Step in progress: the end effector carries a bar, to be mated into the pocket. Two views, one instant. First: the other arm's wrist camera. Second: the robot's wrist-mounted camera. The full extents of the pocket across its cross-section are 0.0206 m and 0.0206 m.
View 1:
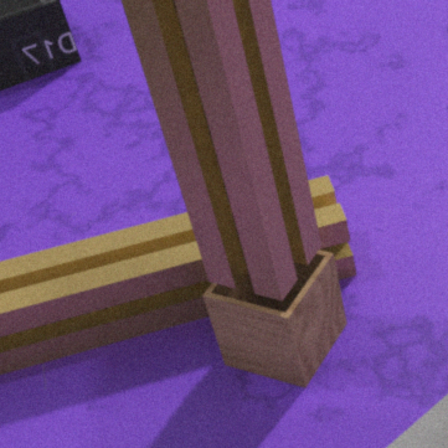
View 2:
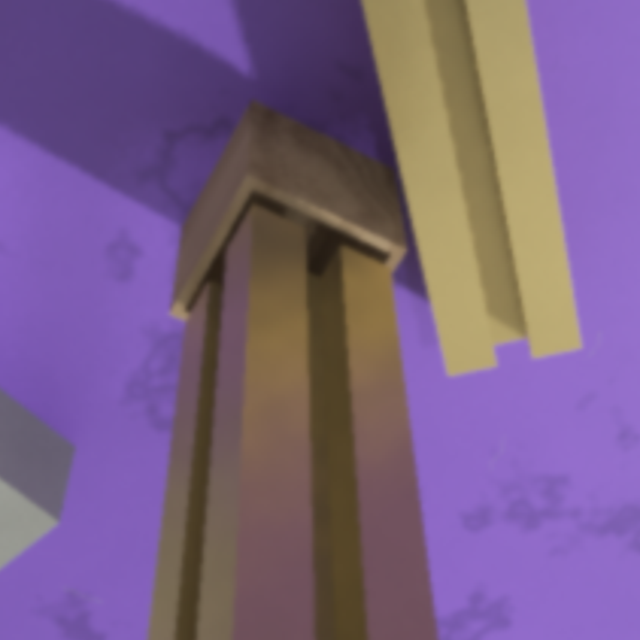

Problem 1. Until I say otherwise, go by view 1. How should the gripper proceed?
It's lined up and straight, so guide it straight in.
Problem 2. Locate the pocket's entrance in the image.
[268, 274]
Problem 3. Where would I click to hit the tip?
[266, 263]
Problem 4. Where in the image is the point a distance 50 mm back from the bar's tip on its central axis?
[220, 88]
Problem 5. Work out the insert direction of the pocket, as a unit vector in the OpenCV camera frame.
[0.07, 0.69, 0.73]
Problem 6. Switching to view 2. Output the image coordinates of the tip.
[287, 295]
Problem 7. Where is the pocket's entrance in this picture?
[287, 282]
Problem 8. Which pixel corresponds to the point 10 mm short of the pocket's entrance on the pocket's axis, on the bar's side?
[287, 321]
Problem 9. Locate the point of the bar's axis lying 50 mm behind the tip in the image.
[287, 547]
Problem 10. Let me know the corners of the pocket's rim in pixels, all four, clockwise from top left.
[252, 188], [391, 253], [319, 368], [183, 310]
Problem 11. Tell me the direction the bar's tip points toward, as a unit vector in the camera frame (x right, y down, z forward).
[-0.10, -0.52, 0.85]
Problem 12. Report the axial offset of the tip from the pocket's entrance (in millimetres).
3.6 mm
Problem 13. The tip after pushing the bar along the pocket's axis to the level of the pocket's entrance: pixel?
[287, 282]
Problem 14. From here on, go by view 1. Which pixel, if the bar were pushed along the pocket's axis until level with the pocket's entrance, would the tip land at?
[268, 274]
